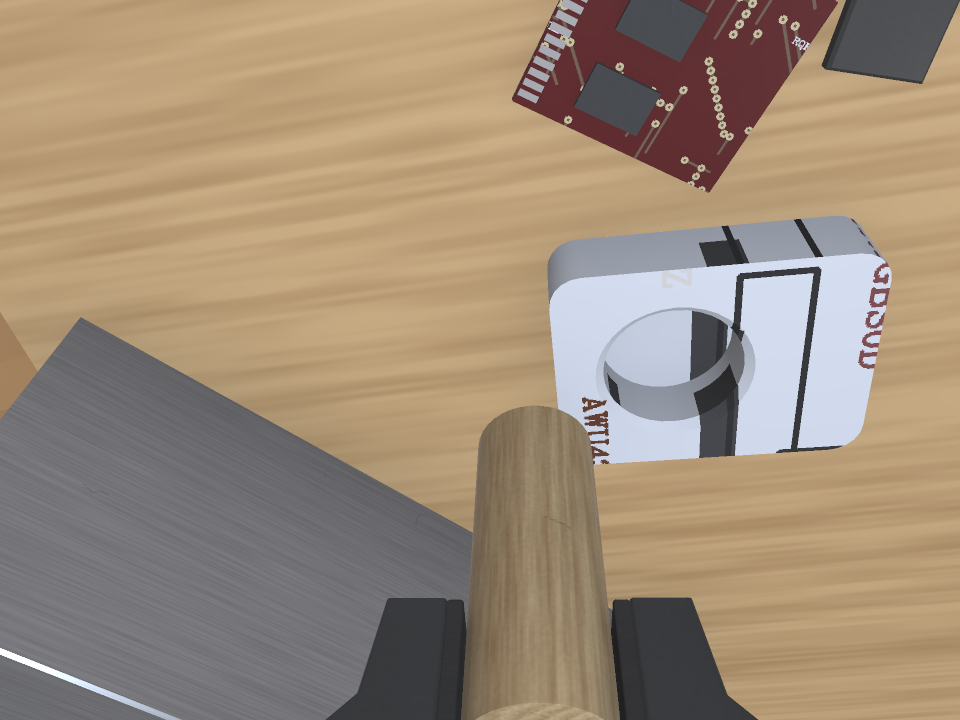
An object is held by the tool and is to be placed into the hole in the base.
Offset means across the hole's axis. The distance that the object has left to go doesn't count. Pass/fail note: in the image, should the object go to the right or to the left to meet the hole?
To the right

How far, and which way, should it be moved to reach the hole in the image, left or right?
28.4 mm right

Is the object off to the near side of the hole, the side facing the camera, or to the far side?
far
